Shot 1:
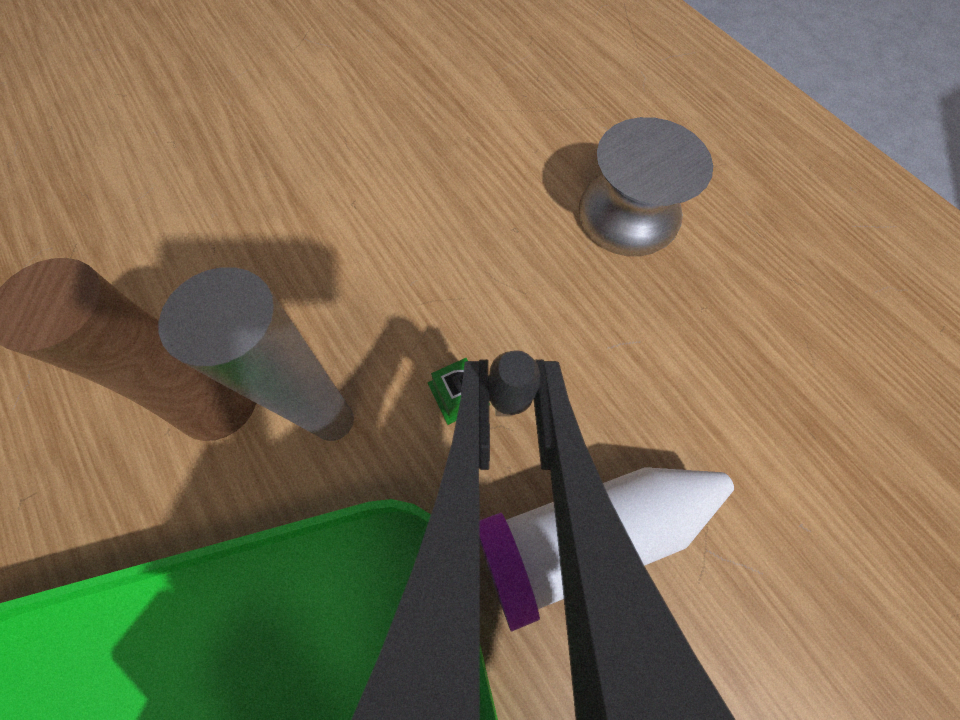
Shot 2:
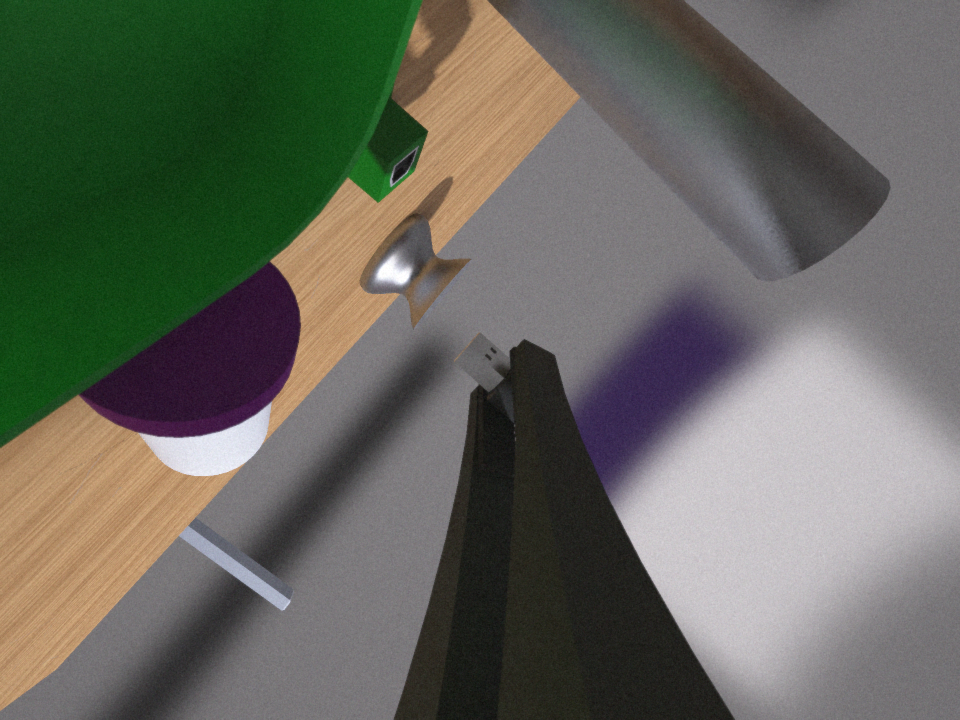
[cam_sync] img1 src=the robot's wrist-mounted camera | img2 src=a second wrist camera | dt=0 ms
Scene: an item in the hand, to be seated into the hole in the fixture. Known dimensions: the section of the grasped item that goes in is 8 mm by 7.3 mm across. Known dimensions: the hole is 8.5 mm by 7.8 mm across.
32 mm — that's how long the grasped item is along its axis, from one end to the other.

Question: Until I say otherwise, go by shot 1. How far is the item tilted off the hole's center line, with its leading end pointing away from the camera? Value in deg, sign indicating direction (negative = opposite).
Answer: +4
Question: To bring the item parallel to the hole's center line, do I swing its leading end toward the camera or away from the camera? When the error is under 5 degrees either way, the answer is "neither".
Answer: neither
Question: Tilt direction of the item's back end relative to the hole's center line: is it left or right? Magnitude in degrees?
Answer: 1 degree left
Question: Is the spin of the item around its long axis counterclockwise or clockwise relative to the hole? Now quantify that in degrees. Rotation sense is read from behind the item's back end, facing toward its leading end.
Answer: 26 degrees clockwise
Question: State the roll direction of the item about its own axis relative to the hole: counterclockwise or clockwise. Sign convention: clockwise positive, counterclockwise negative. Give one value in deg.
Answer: +26
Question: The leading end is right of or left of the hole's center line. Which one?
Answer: Right
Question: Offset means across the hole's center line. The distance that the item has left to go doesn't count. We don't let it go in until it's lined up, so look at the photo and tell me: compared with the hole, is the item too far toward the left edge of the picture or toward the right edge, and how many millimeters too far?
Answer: Toward the right edge, 16.6 mm
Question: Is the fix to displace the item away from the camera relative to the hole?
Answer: Yes
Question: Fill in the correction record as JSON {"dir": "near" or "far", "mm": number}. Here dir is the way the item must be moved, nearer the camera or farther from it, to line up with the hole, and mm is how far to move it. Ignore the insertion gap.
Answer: {"dir": "far", "mm": 20.0}
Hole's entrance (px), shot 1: (457, 382)
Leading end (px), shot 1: (508, 402)
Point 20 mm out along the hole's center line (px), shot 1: (455, 362)
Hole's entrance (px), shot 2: (402, 168)
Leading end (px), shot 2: (465, 347)
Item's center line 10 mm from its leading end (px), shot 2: (495, 373)
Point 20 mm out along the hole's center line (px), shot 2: (462, 220)
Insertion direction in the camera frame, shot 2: [-0.76, -0.64, -0.10]
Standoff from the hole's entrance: 41.4 mm
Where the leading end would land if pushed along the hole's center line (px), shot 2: (333, 237)
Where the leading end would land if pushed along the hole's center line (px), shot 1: (499, 435)
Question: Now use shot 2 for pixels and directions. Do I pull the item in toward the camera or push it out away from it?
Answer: Push it out away from the camera, 9.8 mm.
